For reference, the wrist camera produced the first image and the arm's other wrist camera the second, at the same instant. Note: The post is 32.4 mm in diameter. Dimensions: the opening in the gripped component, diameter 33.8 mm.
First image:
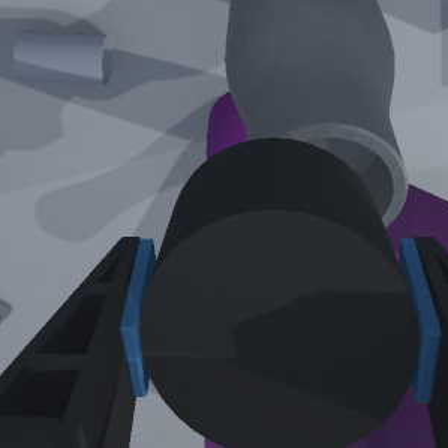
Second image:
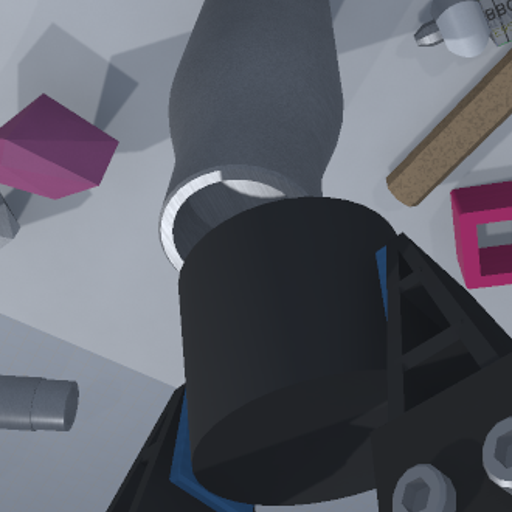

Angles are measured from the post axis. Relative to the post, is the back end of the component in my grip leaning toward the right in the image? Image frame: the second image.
Yes

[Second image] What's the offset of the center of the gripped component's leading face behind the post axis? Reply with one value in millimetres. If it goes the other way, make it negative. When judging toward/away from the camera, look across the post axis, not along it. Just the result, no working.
-6

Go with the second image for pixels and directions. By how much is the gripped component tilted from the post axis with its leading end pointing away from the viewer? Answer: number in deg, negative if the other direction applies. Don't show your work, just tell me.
-11.1

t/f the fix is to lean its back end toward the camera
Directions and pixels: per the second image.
true

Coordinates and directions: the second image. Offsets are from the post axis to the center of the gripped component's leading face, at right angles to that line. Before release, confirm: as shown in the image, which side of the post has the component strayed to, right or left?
Right

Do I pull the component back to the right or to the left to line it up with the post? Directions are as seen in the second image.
left
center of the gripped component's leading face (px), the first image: (274, 237)
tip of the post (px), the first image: (326, 191)
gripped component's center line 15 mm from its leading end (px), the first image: (275, 284)
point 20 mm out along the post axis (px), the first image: (337, 268)
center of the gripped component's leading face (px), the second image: (290, 274)
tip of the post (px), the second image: (240, 237)
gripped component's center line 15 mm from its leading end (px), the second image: (310, 355)
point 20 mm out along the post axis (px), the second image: (231, 313)
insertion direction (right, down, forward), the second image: [0.07, -0.46, 0.89]
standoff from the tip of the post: 16 mm
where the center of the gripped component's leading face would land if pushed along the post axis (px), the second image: (291, 216)
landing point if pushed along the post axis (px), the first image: (273, 179)
